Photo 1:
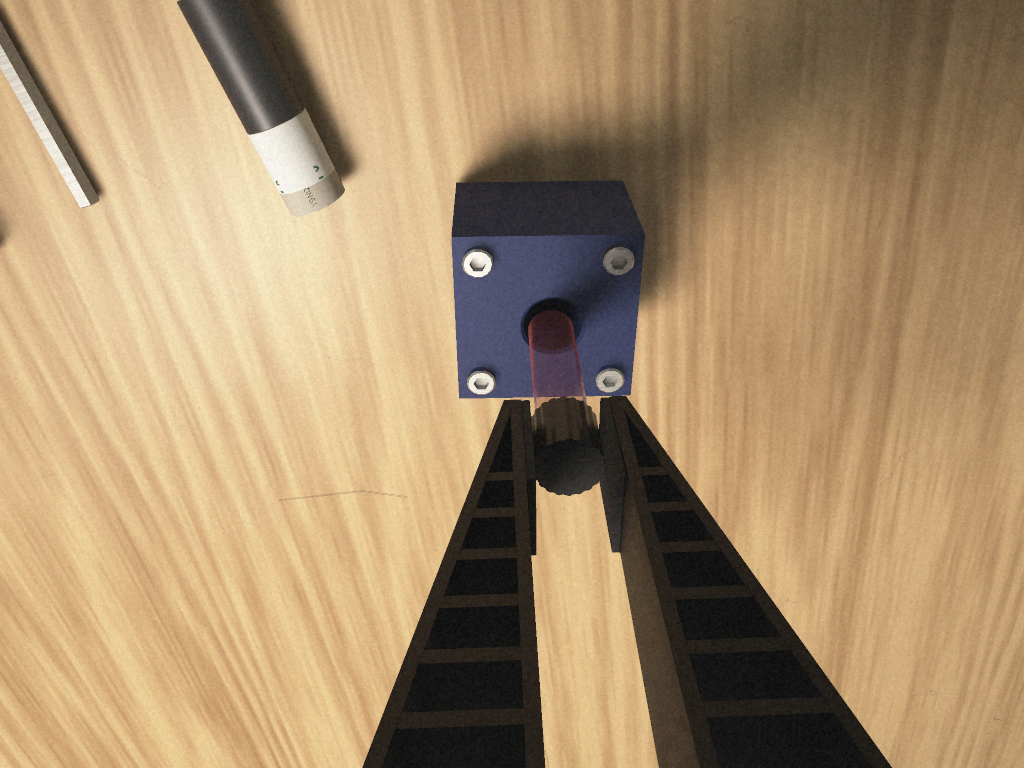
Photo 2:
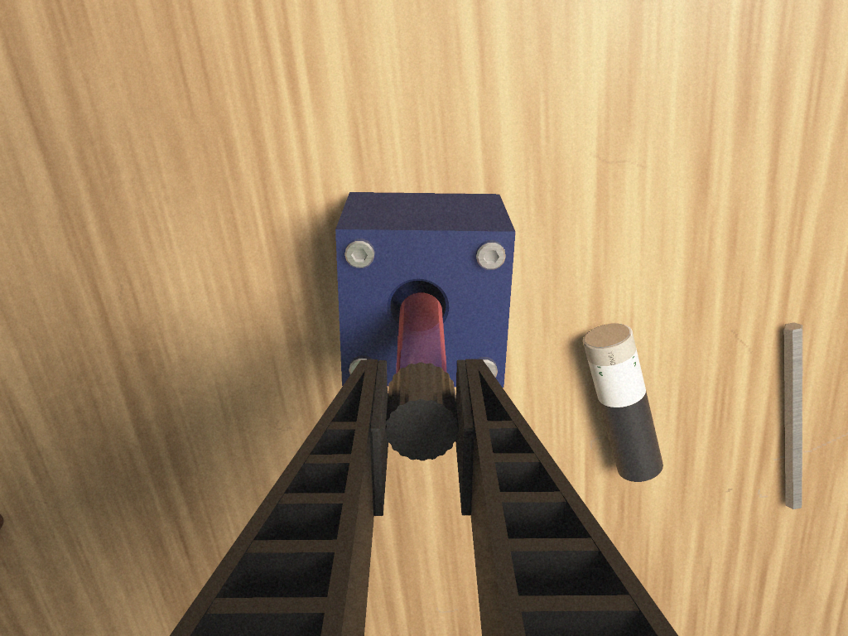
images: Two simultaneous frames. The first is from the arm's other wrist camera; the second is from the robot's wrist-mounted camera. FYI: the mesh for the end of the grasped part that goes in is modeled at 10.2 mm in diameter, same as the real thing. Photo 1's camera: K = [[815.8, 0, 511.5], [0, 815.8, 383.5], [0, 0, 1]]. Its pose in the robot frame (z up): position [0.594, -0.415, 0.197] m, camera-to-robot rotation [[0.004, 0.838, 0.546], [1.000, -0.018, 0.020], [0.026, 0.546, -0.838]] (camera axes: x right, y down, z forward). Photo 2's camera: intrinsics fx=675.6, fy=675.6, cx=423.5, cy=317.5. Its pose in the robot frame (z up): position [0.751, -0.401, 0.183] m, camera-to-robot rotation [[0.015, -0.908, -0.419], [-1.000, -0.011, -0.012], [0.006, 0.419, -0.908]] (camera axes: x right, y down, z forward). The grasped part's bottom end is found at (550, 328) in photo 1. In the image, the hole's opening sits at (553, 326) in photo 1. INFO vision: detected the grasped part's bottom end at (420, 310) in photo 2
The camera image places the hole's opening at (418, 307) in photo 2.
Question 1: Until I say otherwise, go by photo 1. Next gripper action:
It's lined up and straight, so push it straight in.
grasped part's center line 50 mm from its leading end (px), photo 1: (568, 467)
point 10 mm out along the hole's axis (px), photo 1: (556, 348)
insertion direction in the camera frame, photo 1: [-0.03, -0.55, 0.84]
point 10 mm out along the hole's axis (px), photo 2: (417, 325)
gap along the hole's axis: 0.001 m
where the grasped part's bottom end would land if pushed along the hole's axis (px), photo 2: (420, 308)
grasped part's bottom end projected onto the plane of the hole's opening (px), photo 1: (550, 325)
